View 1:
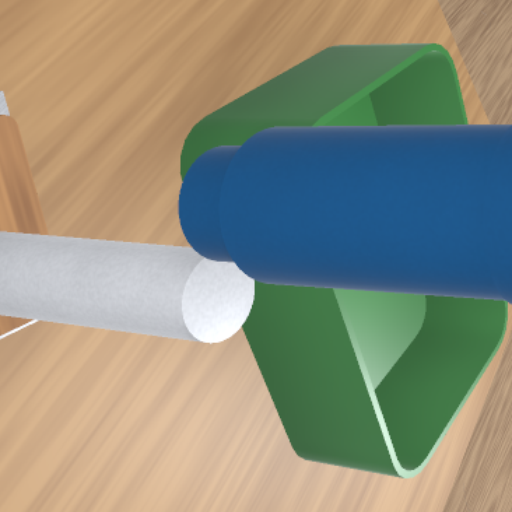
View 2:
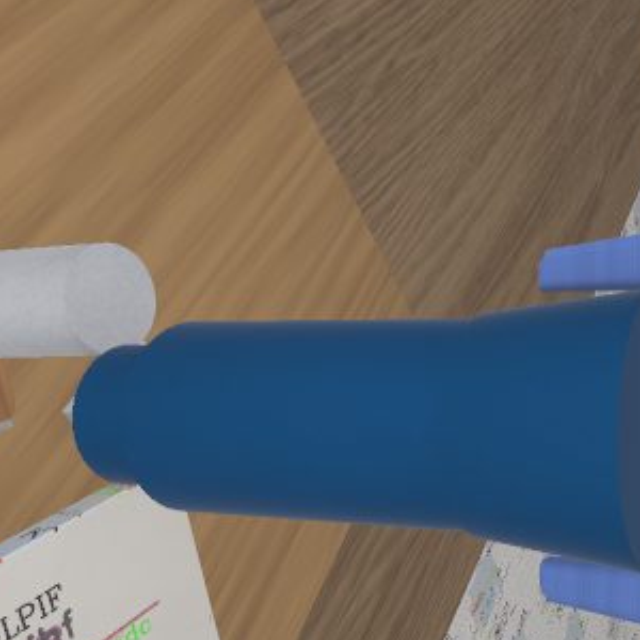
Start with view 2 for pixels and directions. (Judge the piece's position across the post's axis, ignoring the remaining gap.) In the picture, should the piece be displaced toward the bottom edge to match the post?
No

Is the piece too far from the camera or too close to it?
Too far from the camera, by 0.7 mm.

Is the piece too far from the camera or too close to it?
Too far from the camera, by 0.7 mm.

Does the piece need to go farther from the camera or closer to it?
Closer to the camera, by 0.7 mm.
